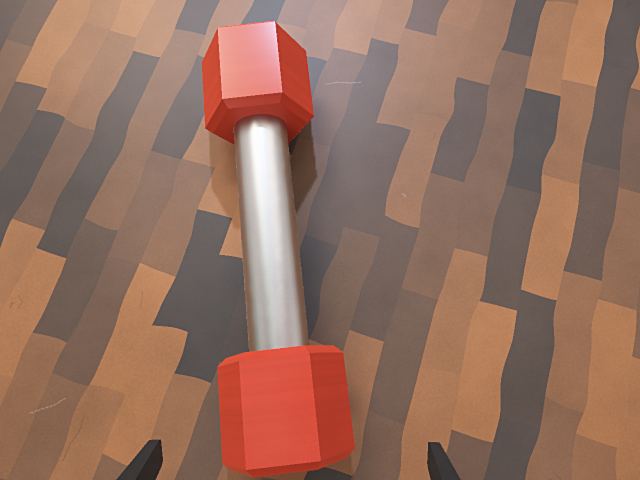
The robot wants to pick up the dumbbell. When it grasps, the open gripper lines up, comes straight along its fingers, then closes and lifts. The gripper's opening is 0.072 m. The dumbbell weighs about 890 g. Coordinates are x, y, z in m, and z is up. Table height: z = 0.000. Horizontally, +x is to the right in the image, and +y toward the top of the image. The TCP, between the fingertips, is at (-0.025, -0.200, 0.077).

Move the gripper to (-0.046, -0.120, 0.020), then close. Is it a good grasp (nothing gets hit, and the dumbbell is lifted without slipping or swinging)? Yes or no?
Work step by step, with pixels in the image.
Open fingertips: (174, 232) and (341, 232)
Their height above the table: 0.020 m
Way in: clear.
The fingers overlap it by 0.017 m from their tips.
Width at the pads: 0.024 m
Once gripped, the pads press on it about 5° from head-on.
Weight: about 890 g
Center of mass: (269, 232)
The pads can hold that.
Answer: Yes
